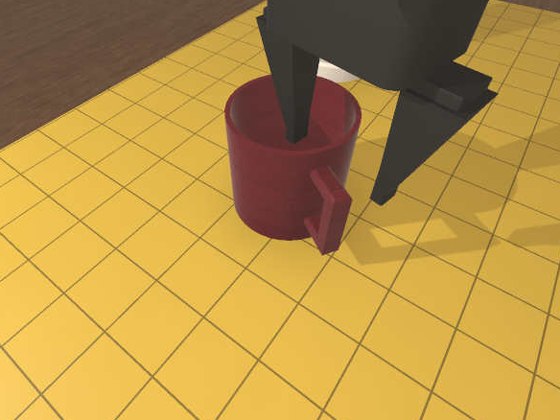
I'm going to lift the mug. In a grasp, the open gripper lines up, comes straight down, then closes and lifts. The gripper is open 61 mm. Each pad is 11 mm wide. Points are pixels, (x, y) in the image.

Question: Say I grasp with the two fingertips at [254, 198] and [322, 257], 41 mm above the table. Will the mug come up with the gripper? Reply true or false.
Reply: false
